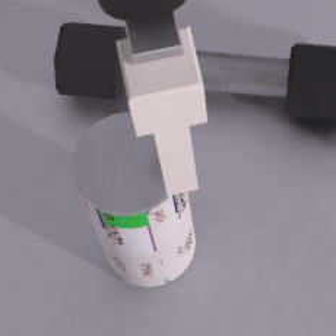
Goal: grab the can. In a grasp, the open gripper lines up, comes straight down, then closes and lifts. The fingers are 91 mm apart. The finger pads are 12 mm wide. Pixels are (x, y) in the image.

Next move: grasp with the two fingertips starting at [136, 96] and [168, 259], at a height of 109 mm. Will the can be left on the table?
No.
